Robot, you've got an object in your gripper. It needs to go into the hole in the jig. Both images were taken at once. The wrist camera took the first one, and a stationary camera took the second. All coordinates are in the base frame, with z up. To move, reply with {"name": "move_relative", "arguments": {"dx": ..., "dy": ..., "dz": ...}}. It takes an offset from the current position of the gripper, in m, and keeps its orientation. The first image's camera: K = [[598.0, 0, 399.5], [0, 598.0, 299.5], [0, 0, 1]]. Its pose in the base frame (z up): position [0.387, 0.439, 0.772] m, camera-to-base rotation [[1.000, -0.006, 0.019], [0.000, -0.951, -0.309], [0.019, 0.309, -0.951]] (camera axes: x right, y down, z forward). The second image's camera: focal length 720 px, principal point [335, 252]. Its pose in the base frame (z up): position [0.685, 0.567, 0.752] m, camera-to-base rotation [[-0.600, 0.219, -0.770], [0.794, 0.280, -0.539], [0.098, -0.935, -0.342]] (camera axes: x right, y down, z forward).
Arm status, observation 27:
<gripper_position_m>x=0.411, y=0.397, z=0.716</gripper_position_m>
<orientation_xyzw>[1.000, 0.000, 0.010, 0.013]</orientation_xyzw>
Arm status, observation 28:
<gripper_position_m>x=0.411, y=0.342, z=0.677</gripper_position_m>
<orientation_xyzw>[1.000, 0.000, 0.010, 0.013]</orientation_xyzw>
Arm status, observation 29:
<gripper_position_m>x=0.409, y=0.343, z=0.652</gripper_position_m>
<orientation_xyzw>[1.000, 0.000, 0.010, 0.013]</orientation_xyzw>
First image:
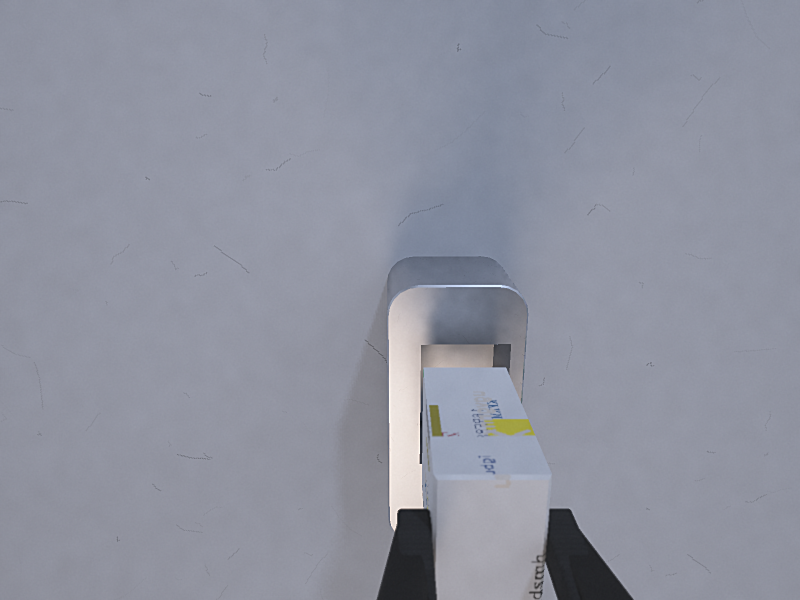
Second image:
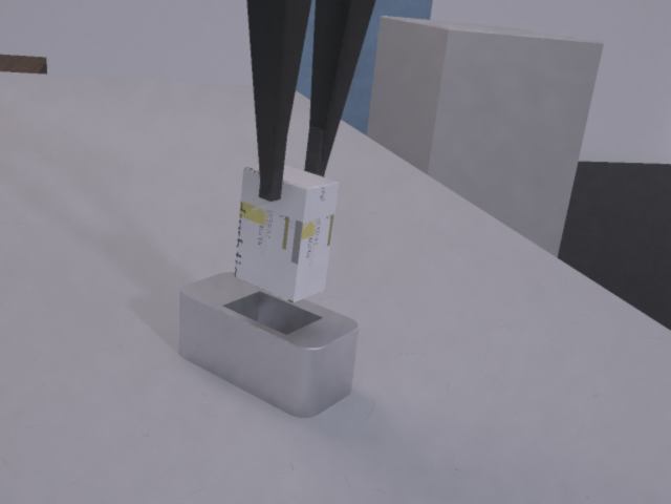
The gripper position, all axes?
x=0.409, y=0.343, z=0.652
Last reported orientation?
[1.000, 0.000, 0.010, 0.013]
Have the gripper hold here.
{"name": "move_relative", "arguments": {"dx": 0.000, "dy": 0.000, "dz": 0.000}}
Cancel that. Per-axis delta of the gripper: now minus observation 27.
x=-0.002, y=-0.054, z=-0.064
